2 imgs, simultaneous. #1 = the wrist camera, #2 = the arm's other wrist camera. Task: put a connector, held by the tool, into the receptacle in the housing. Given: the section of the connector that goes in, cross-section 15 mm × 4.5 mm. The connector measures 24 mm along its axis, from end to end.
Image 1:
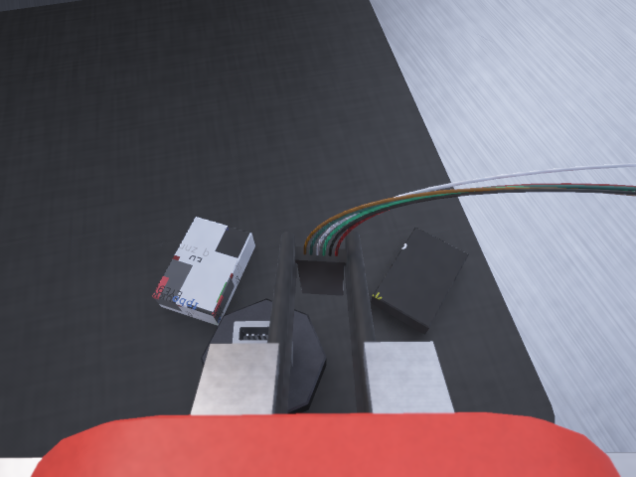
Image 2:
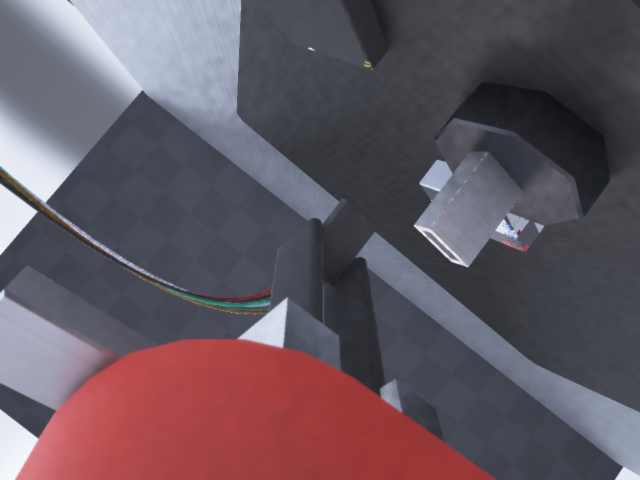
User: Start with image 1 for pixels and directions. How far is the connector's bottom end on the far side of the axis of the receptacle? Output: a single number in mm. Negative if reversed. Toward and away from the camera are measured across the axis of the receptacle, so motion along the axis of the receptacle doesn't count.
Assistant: 9.8
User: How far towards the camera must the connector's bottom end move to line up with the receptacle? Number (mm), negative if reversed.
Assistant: 9.8
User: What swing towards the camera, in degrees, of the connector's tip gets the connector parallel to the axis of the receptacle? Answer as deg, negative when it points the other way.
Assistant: -4
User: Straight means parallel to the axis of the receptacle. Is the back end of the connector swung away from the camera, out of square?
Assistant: Yes
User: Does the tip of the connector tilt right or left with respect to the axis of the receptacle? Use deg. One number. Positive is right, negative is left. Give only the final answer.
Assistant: 1
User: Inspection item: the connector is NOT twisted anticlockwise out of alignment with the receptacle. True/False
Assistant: True
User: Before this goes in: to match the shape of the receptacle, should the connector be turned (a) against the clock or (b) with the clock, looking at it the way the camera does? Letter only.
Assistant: a
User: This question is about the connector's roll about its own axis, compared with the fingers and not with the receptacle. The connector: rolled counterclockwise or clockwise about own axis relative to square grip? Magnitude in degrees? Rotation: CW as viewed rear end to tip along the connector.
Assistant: clockwise, 5 degrees
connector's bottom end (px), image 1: (322, 289)
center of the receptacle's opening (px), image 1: (260, 333)
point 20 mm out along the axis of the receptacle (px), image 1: (253, 314)
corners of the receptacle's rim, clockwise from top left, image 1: (239, 326), (282, 326), (282, 340), (238, 340)
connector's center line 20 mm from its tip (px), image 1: (321, 261)
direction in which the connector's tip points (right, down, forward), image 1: [0.04, 0.55, 0.84]
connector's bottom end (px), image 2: (360, 212)
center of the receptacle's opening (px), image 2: (441, 246)
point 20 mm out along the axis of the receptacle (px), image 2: (403, 296)
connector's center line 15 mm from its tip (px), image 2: (332, 249)
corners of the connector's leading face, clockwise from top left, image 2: (342, 197), (348, 200), (379, 227), (372, 224)
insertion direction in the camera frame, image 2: [0.61, -0.78, 0.09]
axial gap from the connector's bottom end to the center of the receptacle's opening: 6.4 mm
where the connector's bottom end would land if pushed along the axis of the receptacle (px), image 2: (372, 197)
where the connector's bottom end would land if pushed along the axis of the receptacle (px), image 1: (322, 296)
